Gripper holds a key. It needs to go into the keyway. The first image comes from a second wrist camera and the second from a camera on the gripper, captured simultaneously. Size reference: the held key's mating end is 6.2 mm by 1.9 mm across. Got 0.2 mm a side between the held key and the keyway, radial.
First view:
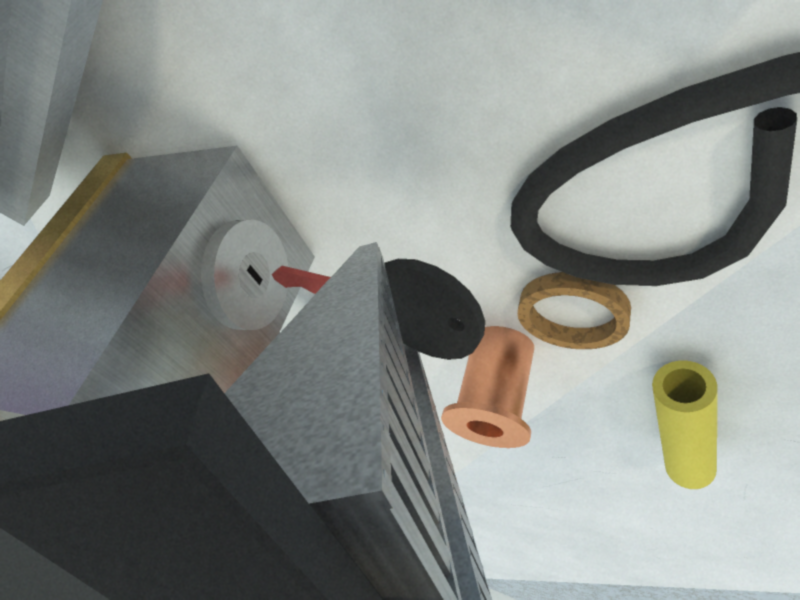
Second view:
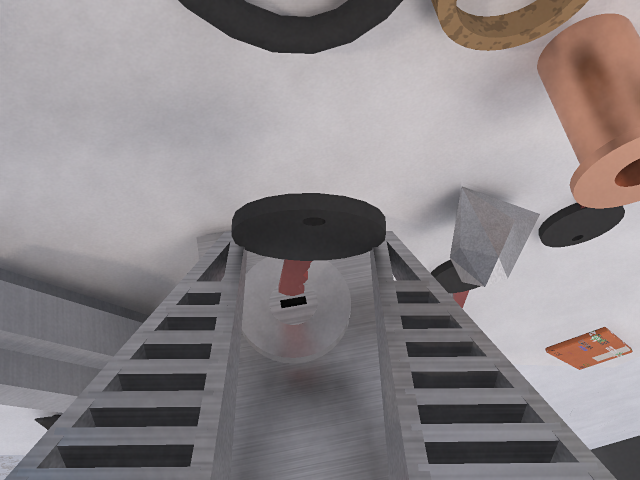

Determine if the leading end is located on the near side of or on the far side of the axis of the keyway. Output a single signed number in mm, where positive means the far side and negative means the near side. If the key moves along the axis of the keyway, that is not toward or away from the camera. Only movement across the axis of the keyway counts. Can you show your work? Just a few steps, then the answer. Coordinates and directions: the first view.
The first view: leading end at [274, 274], keyway at [254, 275]
The second view: leading end at [290, 292], keyway at [293, 302]
Let g be the gap along the axis, d the offset away from the first view's camera, and s the offset downward in the first view
s ≈ -0.2 mm
In the first view it looks 5.0 mm out along the axis: 0.76 g + 0.65 d = 5.0
In the second view it looks -0.5 mm across the axis (right is positive): 0.7 d + 0.71 s = -0.5
Solving: g = 7.0 mm, d = -0.5 mm
So: -0.5
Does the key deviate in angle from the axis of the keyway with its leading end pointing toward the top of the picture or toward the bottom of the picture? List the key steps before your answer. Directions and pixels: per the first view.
Leading end at [274, 274]
50 mm back along its center line: [449, 317]
If it were straight, that would be at [457, 276]
The difference has a component of 41.2 px toward the bottom of the picture
At about 4.59 px/mm, that's 41.2 / 4.59 = 9.0 mm
Its back end leans asin(9.0 / 50) = 10° that way, so its leading end points toward the top of the picture
So: Up
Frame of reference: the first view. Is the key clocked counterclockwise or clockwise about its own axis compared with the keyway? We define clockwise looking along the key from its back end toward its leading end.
Clockwise
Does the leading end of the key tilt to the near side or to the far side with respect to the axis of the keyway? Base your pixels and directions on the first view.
Far side
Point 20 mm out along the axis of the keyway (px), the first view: [317, 275]
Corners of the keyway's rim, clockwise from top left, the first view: [249, 263], [262, 279], [259, 286], [246, 270]
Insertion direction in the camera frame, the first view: [-0.90, -0.03, 0.44]
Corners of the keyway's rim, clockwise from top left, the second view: [279, 300], [305, 295], [307, 304], [281, 308]
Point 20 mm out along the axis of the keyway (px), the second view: [291, 267]
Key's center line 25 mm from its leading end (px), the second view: [299, 261]
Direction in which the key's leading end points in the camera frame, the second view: [-0.12, 0.33, 0.94]
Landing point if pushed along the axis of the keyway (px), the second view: [291, 303]
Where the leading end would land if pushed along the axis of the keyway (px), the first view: [253, 274]
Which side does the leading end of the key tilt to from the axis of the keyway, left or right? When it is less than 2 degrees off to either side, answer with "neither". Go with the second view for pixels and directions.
Left
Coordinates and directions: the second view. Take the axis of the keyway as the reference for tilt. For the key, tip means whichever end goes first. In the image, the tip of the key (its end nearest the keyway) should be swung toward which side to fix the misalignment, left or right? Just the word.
right
